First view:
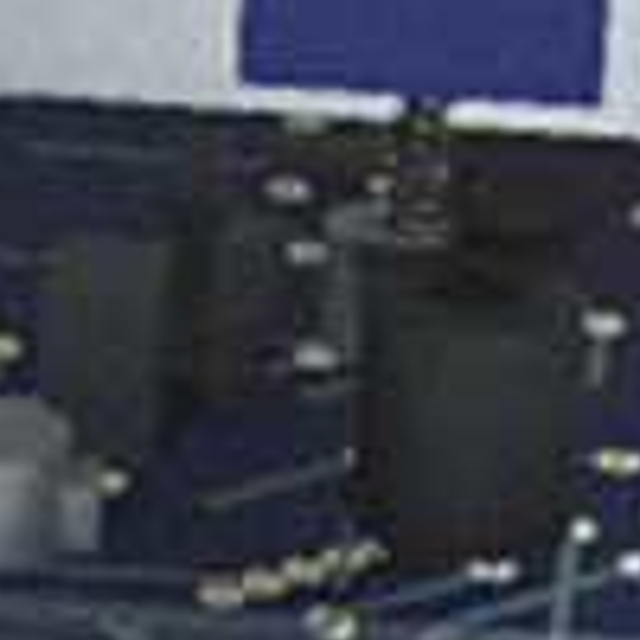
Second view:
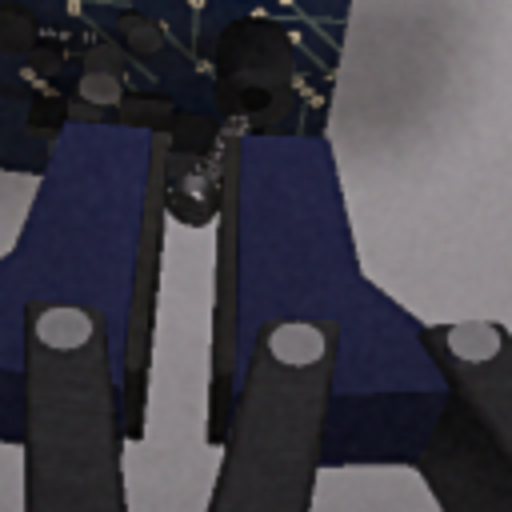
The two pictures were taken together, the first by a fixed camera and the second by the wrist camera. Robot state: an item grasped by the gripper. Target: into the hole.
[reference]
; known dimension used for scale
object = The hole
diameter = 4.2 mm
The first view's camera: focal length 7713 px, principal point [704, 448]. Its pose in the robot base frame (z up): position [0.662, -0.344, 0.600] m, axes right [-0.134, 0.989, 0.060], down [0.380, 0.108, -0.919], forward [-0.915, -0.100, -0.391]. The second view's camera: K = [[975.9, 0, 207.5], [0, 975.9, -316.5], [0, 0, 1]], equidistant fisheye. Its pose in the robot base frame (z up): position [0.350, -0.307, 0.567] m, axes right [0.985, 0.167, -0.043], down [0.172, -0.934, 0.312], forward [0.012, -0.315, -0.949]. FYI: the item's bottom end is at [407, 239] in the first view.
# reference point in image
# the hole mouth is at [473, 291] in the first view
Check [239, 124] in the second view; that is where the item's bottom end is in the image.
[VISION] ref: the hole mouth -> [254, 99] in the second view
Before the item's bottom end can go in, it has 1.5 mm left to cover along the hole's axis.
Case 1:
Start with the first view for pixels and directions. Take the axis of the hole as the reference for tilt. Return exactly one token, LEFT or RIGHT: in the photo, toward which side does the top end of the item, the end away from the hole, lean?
RIGHT

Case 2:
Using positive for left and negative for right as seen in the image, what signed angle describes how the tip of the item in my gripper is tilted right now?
4°

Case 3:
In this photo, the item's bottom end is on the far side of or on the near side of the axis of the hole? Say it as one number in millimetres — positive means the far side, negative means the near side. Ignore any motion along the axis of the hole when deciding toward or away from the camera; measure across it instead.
+1.7

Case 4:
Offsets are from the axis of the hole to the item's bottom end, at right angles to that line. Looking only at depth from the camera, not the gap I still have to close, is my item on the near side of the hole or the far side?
It's on the far side.
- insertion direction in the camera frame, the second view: [0.04, -0.31, 0.95]

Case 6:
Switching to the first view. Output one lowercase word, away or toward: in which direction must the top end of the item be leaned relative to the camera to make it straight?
toward

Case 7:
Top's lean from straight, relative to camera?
19° away from the camera.
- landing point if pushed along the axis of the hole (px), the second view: [239, 115]
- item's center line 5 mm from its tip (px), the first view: [422, 121]

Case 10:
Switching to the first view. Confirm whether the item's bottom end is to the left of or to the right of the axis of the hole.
left

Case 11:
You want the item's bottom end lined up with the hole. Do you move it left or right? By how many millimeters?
2.9 mm right
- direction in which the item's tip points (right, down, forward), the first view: [-0.13, 0.99, 0.07]
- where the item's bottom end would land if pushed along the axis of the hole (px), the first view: [406, 273]
